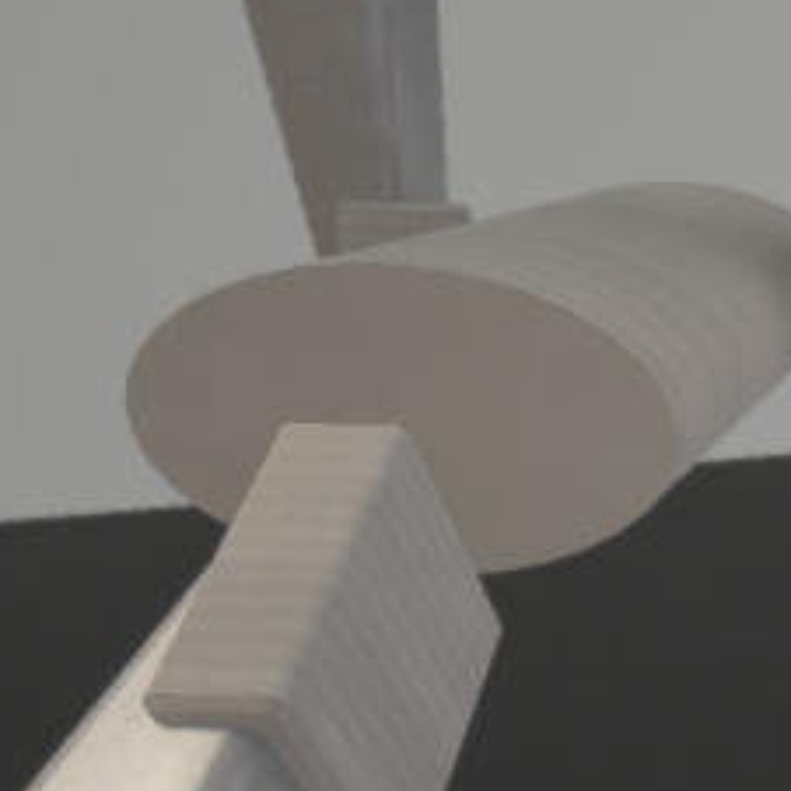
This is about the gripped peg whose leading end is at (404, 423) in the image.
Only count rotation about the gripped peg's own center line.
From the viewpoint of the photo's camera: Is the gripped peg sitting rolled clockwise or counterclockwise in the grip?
clockwise
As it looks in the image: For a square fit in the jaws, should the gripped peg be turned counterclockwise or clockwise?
counterclockwise
